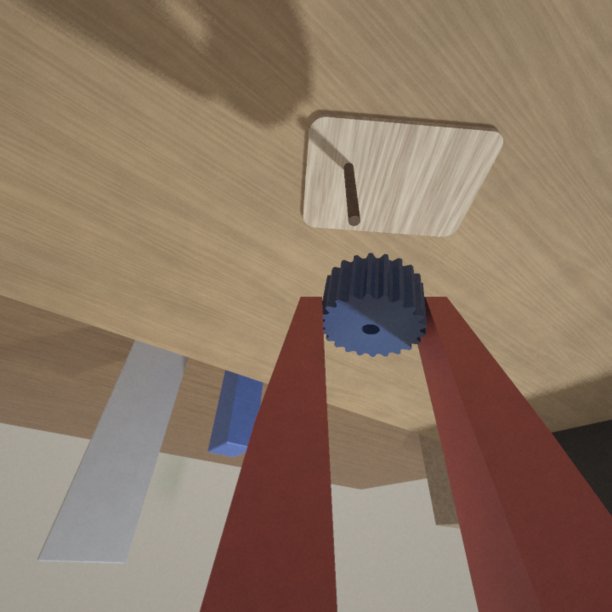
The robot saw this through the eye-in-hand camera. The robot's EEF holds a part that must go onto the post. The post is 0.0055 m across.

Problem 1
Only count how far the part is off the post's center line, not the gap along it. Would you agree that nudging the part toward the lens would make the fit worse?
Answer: No
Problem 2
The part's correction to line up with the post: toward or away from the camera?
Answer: Toward
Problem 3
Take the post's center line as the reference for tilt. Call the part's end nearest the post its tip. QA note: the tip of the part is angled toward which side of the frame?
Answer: Right
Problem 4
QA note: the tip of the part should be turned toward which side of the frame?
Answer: Left
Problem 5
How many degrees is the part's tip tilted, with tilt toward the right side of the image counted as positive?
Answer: 7.7°
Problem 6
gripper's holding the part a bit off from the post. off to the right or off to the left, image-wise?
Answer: to the right
